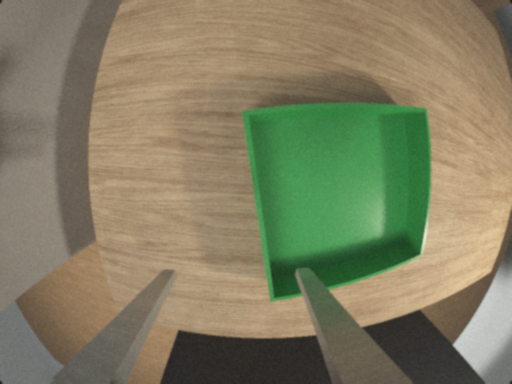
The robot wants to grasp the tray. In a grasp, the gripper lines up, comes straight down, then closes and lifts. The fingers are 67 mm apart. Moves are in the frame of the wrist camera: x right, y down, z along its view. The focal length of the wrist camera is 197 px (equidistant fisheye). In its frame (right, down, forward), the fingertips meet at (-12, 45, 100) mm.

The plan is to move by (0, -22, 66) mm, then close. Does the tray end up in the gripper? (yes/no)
yes

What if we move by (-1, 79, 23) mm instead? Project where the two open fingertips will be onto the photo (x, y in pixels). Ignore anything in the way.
(199, 345) and (282, 345)

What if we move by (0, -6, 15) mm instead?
(184, 254) and (291, 253)

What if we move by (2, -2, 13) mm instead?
(187, 262) and (295, 261)

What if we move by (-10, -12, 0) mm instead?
(159, 251) and (278, 252)
